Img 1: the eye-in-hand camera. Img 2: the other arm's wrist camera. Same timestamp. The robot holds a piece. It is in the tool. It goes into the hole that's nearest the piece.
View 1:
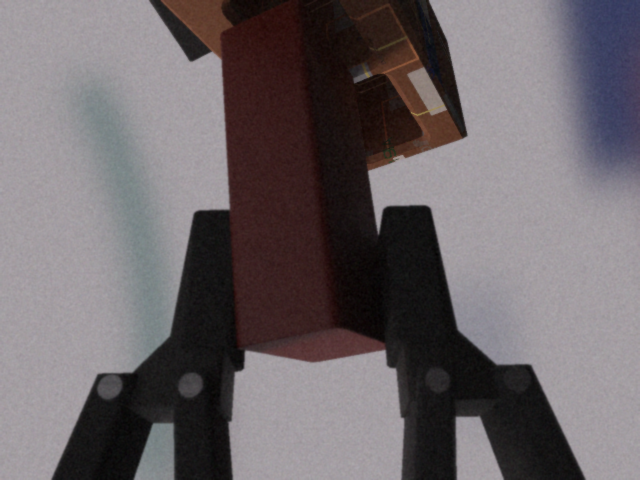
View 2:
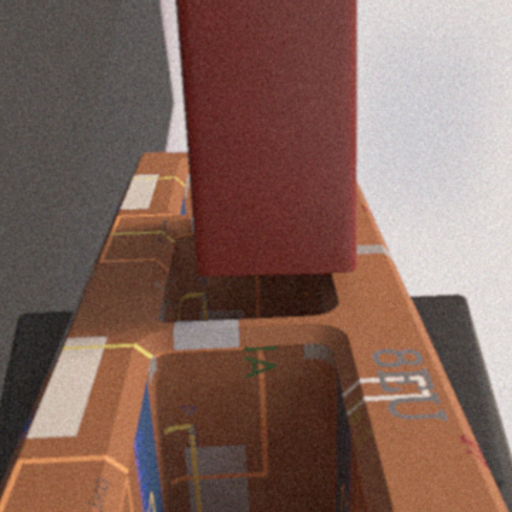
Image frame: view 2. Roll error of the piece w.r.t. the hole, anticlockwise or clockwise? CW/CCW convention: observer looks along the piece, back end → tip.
Clockwise
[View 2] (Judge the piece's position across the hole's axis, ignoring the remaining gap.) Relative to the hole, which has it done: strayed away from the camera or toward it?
away
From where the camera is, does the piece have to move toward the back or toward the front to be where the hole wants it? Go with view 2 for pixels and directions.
front
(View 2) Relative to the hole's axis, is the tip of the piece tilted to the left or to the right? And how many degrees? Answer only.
0°
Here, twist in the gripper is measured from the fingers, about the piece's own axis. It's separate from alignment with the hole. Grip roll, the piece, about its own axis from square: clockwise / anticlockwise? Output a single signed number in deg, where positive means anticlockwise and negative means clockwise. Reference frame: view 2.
25
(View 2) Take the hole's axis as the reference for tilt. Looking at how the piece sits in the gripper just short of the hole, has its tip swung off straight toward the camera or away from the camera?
Its tip has swung 6° toward the camera.
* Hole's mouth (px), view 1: [305, 36]
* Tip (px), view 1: [291, 58]
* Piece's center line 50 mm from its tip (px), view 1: [310, 227]
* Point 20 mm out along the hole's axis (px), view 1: [309, 95]
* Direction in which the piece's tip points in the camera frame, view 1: [-0.11, -0.93, 0.35]
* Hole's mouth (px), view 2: [241, 260]
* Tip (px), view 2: [278, 240]
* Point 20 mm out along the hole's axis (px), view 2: [234, 136]
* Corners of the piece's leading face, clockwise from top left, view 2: [218, 215], [343, 212], [358, 272], [194, 277]
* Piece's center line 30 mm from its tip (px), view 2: [271, 43]
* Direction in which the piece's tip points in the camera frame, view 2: [0.03, 0.92, 0.39]
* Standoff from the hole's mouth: 2 mm
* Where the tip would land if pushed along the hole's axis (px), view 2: [279, 252]
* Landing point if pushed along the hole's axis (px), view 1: [291, 52]
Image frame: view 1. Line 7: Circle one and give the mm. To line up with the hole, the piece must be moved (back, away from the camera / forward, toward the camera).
Forward, toward the camera, 5 mm
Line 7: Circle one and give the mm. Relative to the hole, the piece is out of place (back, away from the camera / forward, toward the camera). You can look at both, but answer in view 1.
Back, away from the camera, 5 mm
